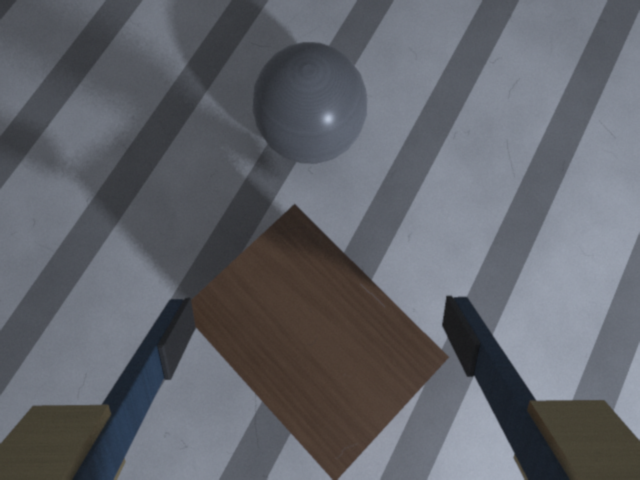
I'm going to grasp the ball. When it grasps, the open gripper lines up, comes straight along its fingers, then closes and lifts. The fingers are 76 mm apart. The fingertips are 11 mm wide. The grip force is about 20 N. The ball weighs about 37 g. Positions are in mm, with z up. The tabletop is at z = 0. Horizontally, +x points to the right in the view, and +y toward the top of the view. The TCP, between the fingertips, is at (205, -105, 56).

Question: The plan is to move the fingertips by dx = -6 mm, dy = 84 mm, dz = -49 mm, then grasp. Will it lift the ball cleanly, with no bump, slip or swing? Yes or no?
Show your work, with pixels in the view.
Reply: Open fingertips: (225, 131) and (386, 130)
Their height above the table: 7 mm
Way in: clear.
The fingers overlap it by 36 mm from their tips.
Width at the pads: 46 mm
Once gripped, the pads press on it about 15° from head-on.
Weight: about 37 g
Center of mass: (310, 106)
The pads can hold that.
Answer: Yes
